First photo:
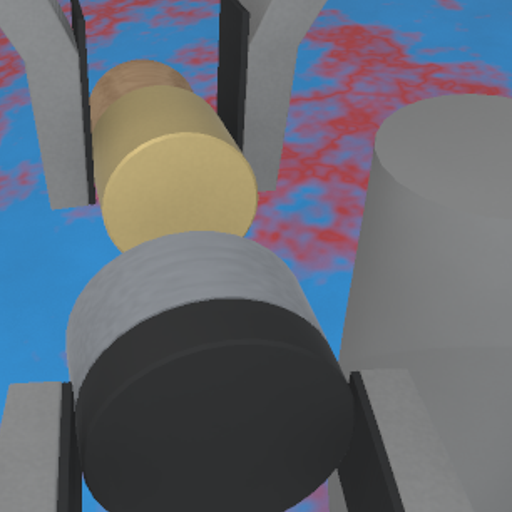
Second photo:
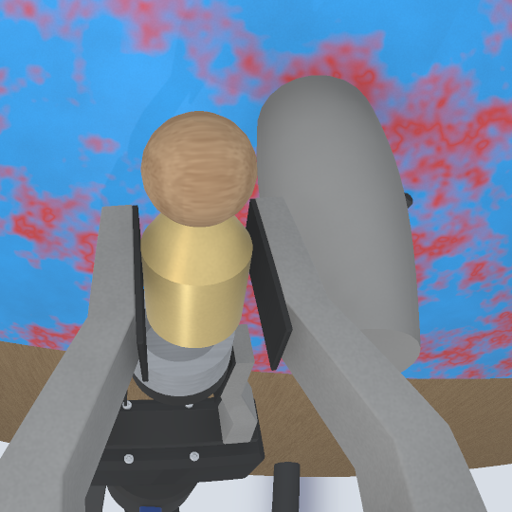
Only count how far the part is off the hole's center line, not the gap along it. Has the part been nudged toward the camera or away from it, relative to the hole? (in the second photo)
Toward it
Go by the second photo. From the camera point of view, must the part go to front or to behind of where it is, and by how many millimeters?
To behind, 8.7 mm
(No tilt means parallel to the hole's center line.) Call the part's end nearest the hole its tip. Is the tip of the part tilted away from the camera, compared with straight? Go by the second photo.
No
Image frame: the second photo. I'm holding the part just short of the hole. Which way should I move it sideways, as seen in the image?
Left.
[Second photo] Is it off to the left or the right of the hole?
right
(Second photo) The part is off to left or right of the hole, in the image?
Right
